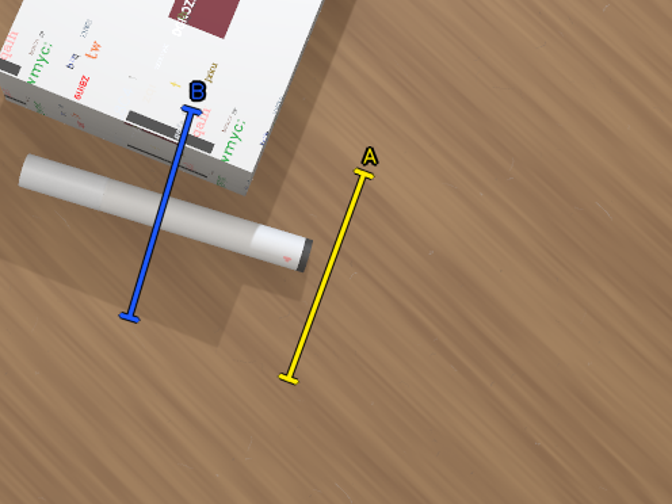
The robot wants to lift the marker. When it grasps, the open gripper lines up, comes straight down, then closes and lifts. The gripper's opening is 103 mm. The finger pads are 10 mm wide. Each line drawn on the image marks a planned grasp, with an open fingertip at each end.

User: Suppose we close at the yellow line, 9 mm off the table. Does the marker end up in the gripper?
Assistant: No.
